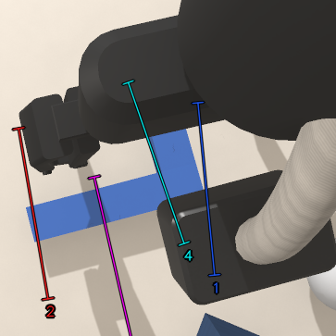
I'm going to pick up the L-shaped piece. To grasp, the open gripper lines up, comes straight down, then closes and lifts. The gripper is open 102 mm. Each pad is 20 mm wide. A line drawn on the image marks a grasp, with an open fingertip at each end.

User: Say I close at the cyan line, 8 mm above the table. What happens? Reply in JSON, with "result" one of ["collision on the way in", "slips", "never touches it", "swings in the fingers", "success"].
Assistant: {"result": "success"}
